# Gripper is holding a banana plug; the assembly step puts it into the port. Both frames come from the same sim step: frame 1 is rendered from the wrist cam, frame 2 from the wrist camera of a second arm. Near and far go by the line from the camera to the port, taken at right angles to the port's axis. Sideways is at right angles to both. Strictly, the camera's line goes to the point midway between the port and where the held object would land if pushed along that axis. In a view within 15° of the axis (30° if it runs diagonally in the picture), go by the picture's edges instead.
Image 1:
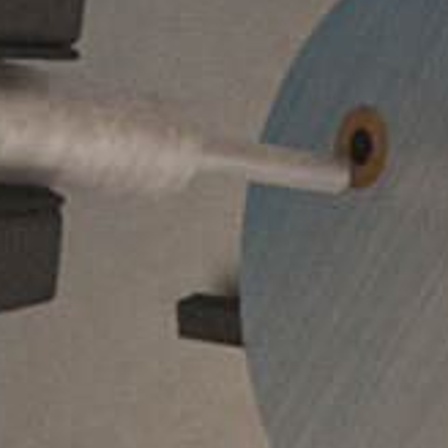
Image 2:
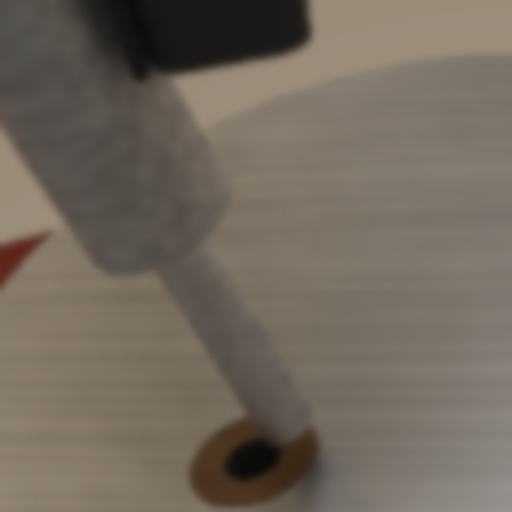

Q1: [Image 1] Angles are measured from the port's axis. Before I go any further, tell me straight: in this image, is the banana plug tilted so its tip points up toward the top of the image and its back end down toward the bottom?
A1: No
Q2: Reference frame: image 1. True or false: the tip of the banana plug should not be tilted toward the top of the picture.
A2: False
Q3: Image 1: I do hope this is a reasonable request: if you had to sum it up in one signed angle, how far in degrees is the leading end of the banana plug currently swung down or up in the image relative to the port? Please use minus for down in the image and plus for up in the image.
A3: -7°
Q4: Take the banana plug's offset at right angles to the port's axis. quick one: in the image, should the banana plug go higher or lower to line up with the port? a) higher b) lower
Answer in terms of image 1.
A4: a
